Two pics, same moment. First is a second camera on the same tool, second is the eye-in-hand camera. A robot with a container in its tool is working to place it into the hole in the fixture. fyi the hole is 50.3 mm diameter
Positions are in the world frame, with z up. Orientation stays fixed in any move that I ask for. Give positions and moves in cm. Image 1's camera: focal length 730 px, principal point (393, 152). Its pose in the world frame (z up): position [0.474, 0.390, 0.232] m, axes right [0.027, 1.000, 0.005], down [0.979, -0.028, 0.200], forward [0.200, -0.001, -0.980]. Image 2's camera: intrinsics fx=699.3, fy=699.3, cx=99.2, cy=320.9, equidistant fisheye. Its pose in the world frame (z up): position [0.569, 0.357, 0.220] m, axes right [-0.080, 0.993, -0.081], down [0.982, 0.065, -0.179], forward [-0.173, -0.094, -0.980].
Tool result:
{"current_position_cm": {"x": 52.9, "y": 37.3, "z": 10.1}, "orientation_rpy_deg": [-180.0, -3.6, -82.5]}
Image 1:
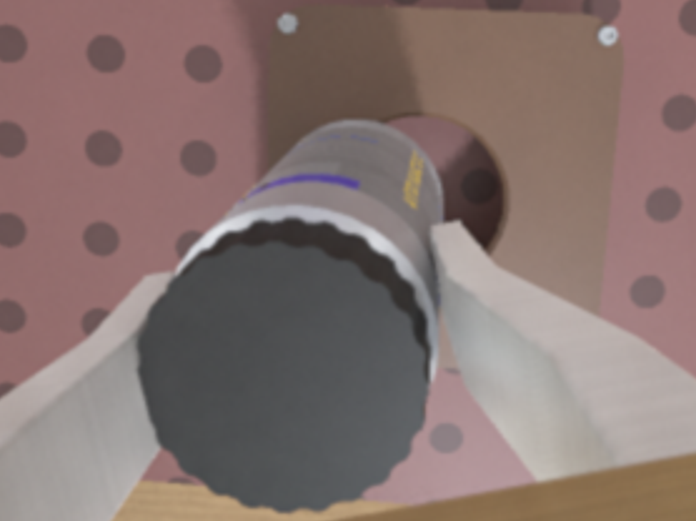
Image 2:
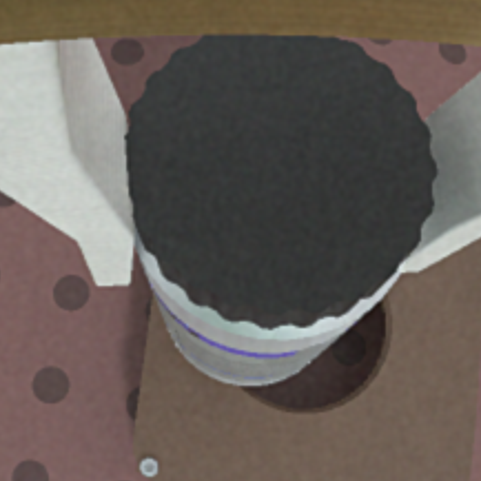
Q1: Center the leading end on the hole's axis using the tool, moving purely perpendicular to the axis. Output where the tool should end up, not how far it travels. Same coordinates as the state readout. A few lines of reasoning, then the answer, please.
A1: Now at {"x": 52.9, "y": 37.3, "z": 10.1}
Move by {"x": 0.3, "y": 1.7, "z": 0.0}
x: 52.9 + 0.3 = 53.2
y: 37.3 + 1.7 = 39.0
z: 10.1 + 0.0 = 10.1
Answer: {"x": 53.2, "y": 39.0, "z": 10.1}
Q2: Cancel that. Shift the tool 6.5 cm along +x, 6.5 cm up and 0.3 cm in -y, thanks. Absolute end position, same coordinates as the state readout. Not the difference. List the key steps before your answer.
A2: Now at {"x": 52.9, "y": 37.3, "z": 10.1}
Move by {"x": 6.5, "y": -0.3, "z": 6.5}
x: 52.9 + 6.5 = 59.4
y: 37.3 - 0.3 = 37.0
z: 10.1 + 6.5 = 16.6
Answer: {"x": 59.4, "y": 37.0, "z": 16.6}
